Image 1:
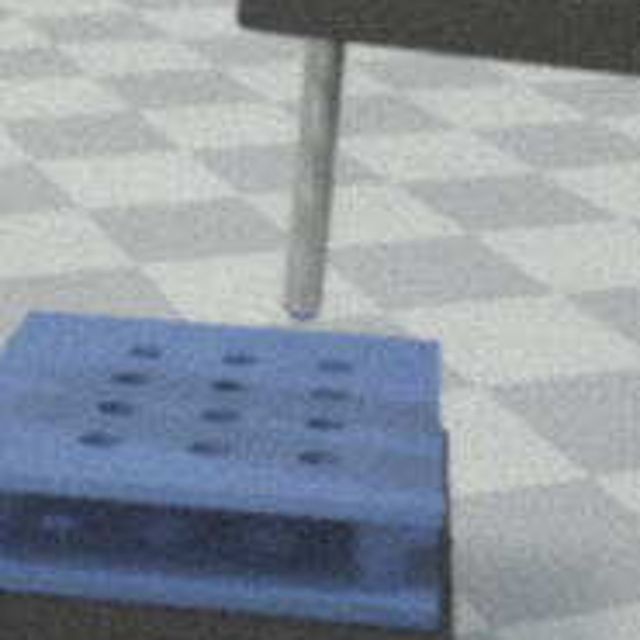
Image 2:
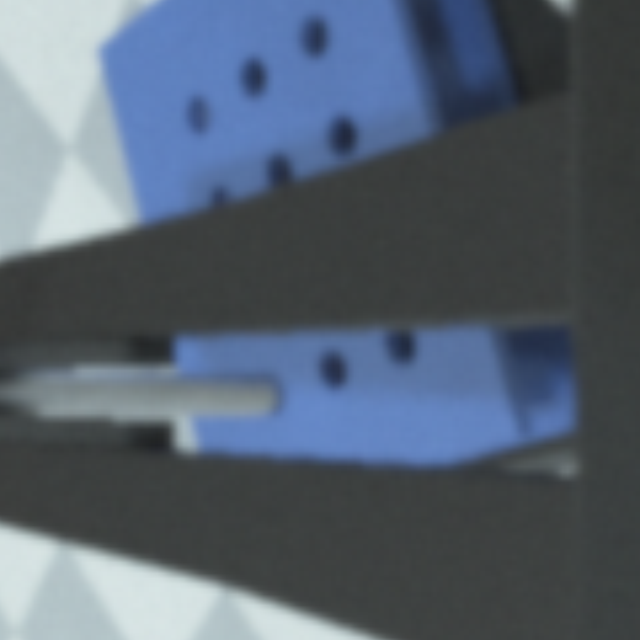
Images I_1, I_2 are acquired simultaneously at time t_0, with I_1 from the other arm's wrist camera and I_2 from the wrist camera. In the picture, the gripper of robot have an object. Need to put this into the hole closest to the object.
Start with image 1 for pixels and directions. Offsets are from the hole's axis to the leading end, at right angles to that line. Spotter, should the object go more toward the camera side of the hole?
No

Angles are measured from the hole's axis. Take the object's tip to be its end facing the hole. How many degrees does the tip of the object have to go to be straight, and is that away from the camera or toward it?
8°, away from the camera

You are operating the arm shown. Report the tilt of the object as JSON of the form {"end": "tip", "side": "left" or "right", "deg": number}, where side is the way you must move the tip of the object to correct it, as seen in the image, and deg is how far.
{"end": "tip", "side": "right", "deg": 2}

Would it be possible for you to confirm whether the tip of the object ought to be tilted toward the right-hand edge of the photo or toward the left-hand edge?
It ought to be tilted toward the right-hand edge.

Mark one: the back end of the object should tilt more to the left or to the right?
left

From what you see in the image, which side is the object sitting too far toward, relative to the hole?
The left

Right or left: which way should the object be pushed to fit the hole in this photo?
It should be pushed to the right.

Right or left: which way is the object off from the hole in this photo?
It's off to the left.
